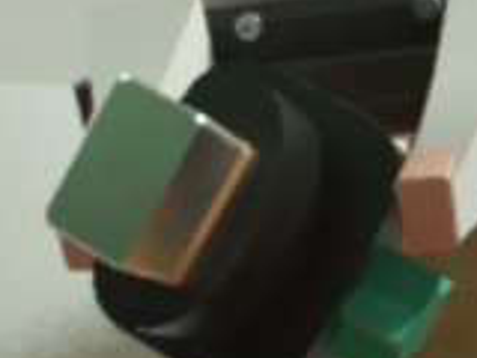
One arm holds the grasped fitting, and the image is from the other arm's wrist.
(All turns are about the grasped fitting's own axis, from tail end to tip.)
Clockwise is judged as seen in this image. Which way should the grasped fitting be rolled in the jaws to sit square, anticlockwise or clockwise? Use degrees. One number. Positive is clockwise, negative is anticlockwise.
-32
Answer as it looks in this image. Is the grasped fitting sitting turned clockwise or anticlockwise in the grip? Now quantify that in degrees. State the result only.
Clockwise, 32°
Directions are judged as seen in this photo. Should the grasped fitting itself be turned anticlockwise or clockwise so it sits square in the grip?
Anticlockwise
